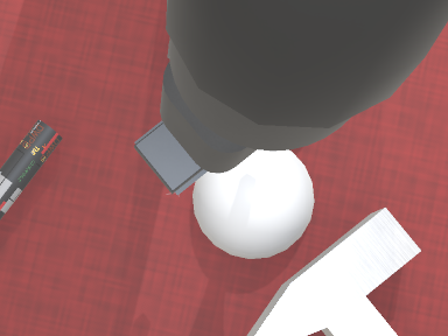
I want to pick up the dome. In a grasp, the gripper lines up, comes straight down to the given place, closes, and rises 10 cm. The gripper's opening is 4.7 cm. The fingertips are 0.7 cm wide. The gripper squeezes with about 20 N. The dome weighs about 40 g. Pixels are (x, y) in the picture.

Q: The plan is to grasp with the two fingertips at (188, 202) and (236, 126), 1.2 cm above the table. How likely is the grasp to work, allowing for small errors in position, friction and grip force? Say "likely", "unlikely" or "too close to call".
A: unlikely
